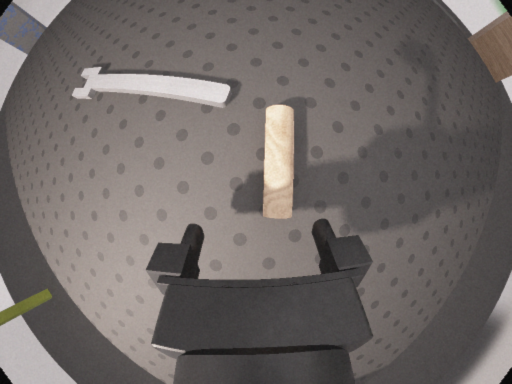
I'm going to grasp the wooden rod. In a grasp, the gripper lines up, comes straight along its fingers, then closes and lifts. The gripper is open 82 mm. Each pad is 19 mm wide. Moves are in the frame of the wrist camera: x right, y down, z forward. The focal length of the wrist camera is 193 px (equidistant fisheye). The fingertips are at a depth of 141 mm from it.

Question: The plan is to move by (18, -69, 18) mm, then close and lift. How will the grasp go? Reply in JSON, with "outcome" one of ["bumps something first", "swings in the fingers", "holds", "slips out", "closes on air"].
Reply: {"outcome": "holds"}

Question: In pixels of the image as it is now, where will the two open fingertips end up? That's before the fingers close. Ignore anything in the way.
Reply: (230, 146) and (324, 144)
